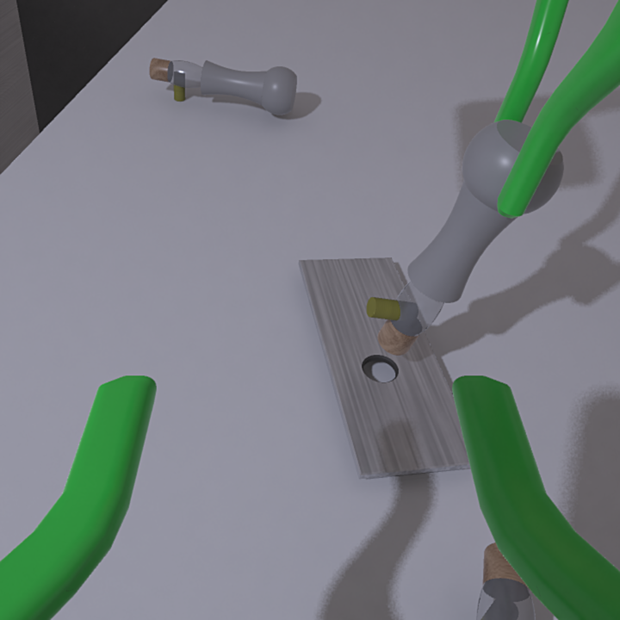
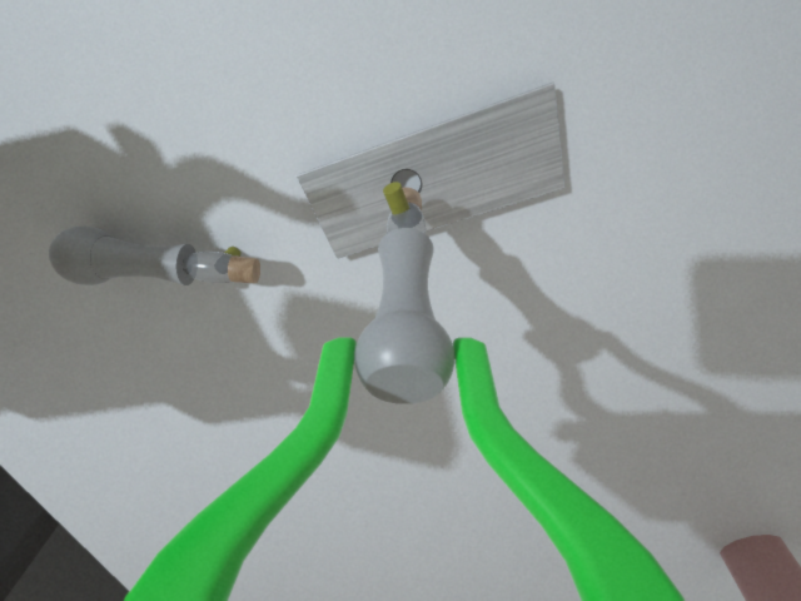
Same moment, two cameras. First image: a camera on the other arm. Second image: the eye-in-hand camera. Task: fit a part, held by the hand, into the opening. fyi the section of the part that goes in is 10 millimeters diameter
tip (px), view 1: (392, 342)
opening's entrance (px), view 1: (380, 368)
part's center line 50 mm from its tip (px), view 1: (483, 210)
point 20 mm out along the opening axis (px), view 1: (393, 320)
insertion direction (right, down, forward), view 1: [-0.11, 0.73, 0.68]
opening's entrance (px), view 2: (406, 185)
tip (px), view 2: (406, 199)
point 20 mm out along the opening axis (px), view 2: (406, 204)
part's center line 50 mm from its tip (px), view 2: (405, 314)
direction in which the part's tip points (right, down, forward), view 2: [0.01, -0.74, 0.67]
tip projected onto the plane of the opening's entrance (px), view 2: (406, 189)
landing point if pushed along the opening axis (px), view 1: (385, 369)
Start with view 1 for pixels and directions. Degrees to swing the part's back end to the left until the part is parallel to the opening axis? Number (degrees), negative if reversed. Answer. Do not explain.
14
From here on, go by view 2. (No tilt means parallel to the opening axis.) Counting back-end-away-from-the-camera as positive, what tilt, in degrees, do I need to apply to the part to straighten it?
-14 degrees
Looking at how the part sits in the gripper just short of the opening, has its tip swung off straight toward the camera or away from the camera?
Its tip has swung 14° toward the camera.
